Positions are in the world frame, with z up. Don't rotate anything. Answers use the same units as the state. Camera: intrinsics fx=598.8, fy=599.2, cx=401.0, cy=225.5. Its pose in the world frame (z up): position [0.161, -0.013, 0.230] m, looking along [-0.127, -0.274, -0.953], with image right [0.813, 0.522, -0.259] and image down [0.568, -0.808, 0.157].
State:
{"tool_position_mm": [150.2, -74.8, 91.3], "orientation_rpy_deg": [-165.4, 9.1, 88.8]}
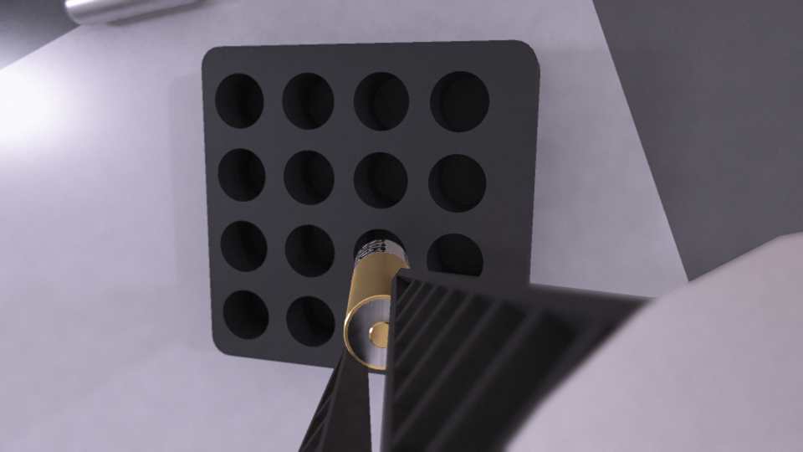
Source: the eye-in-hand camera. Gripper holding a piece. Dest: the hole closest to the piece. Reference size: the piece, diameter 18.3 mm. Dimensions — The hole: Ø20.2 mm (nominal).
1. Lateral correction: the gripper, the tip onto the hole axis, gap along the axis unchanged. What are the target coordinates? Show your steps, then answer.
Now at [150.2, -74.8, 91.3]
Move by [-4.1, -2.2, 0.0]
x: 150.2 - 4.1 = 146.1
y: -74.8 - 2.2 = -77.0
z: 91.3 + 0.0 = 91.3
Answer: [146.1, -77.0, 91.3]
